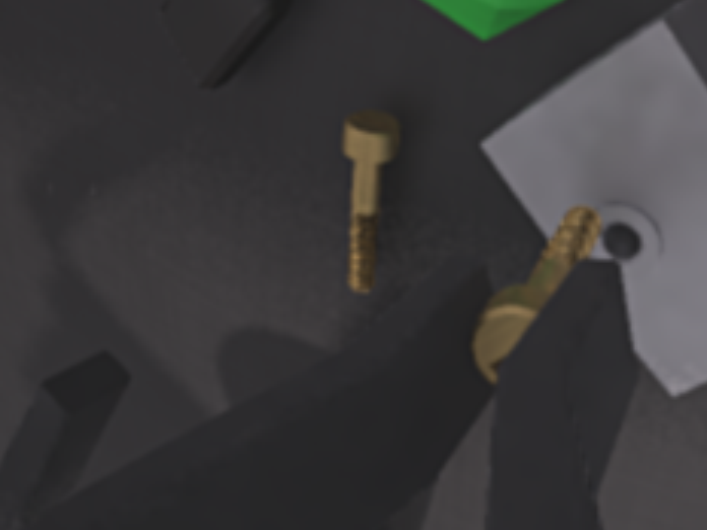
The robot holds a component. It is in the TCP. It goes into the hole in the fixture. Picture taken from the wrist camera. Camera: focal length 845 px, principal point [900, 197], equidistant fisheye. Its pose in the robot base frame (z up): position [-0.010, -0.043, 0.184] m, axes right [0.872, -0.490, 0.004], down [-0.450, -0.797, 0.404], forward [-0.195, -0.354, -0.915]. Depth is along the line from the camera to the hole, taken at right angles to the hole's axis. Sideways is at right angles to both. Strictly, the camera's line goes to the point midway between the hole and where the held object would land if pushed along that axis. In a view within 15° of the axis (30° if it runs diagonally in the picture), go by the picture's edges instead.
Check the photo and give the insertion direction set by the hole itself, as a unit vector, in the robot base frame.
[0.00, 0.00, -1.00]

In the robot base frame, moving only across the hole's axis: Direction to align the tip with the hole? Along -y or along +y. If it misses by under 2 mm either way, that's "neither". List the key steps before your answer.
Move right ≈ 8.6 mm, along [0.36, -0.93, 0.00]
Move to the far side ≈ 2.6 mm, along [-0.93, -0.36, 0.00]
y: 8.6 × -0.93 + 2.6 × -0.36 = -8.9 mm
Answer: -y

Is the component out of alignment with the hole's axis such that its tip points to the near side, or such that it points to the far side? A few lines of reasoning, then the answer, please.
If it were straight, the component would be seen about 33° from end-on
It's seen about 25° from end-on
Its rear end leans 33 - 25 = 8° to the near side, so its tip points to the far side
Answer: far side

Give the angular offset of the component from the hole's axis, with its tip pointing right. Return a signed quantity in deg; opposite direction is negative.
-4

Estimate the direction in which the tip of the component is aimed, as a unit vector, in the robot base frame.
[-0.15, 0.02, -0.99]

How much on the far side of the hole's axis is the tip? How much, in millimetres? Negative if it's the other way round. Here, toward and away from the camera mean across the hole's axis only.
-2.6

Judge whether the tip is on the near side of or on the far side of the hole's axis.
near side

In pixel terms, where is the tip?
[583, 222]

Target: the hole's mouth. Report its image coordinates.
[620, 243]

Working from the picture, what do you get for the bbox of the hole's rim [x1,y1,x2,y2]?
[600, 224, 640, 262]

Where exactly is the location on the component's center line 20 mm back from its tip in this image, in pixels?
[561, 265]

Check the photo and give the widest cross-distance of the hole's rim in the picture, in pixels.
42

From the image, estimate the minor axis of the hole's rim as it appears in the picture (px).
35

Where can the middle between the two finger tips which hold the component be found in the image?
[540, 320]

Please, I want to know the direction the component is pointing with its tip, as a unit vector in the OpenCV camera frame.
[-0.15, -0.35, 0.93]

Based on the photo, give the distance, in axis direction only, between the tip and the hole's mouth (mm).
5.7

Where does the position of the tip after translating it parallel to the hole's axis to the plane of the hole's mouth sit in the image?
[592, 210]

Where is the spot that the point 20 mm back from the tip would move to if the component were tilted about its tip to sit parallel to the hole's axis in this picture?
[547, 271]

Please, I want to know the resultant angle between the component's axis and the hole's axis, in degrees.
9
